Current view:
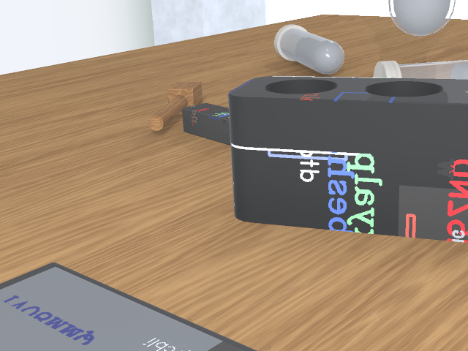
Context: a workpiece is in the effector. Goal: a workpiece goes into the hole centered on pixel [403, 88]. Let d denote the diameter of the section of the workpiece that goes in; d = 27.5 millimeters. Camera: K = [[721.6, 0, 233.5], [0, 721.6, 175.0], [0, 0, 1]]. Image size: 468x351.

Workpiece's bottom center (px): (420, 35)
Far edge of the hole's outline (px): (404, 81)
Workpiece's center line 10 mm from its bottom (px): (421, 11)
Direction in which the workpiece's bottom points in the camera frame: [0.03, 0.95, 0.30]
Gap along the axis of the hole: 15.9 mm
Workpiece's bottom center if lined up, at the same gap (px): (404, 47)
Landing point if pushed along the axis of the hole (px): (419, 72)
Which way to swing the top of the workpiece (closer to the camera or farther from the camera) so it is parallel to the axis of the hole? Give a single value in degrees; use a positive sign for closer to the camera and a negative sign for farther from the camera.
1.2
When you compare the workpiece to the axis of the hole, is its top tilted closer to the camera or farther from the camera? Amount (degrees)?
1.2° farther
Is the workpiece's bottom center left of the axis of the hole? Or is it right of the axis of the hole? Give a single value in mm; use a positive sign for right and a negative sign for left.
6.0
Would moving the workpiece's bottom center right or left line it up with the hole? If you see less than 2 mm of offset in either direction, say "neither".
Left
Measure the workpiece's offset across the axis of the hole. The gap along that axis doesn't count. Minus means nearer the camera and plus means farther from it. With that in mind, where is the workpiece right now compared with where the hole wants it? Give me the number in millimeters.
+34.6 mm
